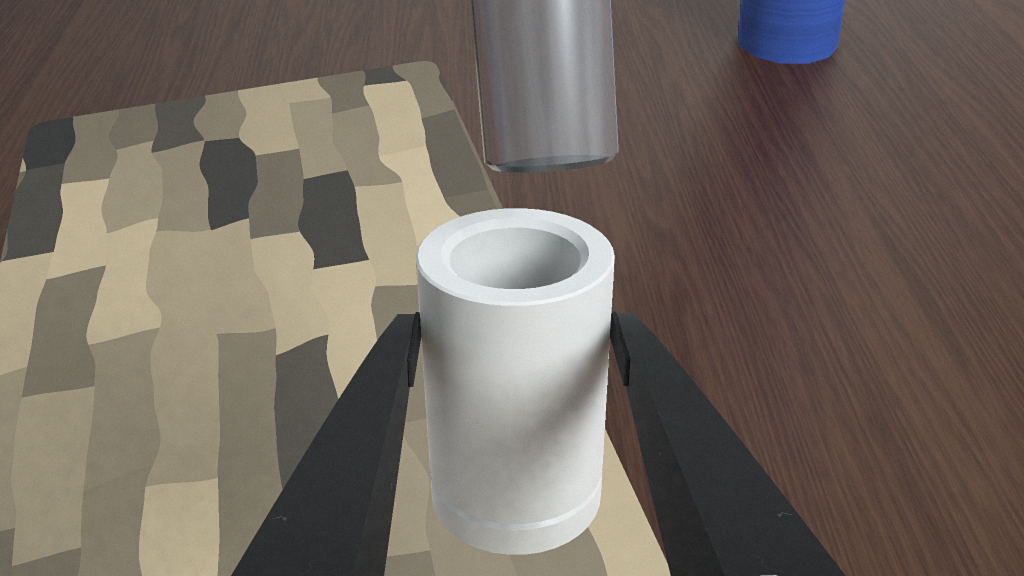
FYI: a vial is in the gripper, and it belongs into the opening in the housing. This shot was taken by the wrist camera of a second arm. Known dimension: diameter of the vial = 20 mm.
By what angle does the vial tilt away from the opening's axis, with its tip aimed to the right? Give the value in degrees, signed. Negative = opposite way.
5
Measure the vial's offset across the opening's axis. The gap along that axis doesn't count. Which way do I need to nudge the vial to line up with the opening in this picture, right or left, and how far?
Left, 5.6 mm
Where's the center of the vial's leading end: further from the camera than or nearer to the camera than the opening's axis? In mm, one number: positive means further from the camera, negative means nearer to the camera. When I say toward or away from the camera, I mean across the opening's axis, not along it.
-3.1
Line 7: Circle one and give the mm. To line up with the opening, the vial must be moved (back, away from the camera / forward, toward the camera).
Back, away from the camera, 3.1 mm
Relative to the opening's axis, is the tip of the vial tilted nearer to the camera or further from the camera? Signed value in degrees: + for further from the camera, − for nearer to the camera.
-17
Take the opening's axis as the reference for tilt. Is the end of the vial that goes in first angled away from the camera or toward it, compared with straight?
toward
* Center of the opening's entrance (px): (515, 251)
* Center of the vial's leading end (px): (551, 163)
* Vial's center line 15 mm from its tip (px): (544, 60)
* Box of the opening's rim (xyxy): [448, 221, 580, 284]
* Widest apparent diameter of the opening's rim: 132 px
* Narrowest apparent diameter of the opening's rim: 64 px
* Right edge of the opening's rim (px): (581, 251)
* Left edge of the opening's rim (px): (449, 250)
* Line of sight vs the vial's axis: 83°
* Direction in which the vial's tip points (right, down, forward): [0.08, 0.97, 0.25]
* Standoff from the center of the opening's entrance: 16.6 mm
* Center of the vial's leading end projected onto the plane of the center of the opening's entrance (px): (549, 260)
